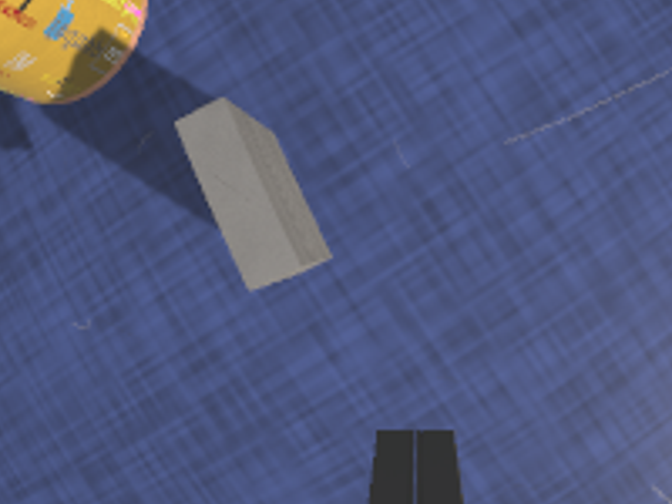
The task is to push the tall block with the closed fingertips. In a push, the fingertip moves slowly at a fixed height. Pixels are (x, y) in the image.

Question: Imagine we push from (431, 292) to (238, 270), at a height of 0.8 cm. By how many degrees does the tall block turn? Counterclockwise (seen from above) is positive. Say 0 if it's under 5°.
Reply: -63

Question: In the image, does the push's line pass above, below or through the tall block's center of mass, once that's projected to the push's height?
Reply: Below it

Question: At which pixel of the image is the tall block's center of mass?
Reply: (262, 199)

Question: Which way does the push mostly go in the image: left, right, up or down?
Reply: left
